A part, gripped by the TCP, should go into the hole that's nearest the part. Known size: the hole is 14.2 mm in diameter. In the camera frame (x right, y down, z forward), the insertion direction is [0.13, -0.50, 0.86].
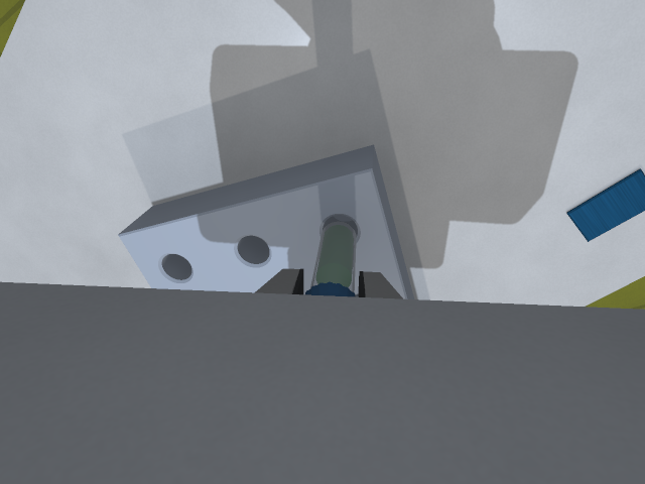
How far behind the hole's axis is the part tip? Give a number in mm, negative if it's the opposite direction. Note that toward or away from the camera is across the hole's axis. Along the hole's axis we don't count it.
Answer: -0.2

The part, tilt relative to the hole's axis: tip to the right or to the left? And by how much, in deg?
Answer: left, 2.2 degrees

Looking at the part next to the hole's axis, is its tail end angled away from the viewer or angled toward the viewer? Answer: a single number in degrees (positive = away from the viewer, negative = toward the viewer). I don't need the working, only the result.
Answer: -1.7

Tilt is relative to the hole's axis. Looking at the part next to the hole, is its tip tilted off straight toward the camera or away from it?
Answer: Its tip is tilted off away from the camera.

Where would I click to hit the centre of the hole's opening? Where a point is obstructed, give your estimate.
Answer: x=339, y=232

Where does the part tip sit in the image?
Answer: x=338, y=236

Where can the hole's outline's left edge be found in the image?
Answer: x=322, y=228

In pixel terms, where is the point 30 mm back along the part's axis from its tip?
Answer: x=333, y=279

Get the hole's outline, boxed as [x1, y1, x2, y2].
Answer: [322, 216, 357, 247]

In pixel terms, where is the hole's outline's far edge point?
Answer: x=336, y=247

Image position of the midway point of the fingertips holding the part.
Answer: x=330, y=296

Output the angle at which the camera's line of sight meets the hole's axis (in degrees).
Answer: 28.9 degrees

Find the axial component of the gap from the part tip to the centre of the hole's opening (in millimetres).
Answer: 3.6 mm

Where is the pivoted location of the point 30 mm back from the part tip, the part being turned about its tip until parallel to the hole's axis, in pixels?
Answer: x=329, y=280

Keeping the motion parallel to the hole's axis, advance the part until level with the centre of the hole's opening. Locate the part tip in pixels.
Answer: x=339, y=231

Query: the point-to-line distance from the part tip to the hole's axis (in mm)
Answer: 0.2 mm
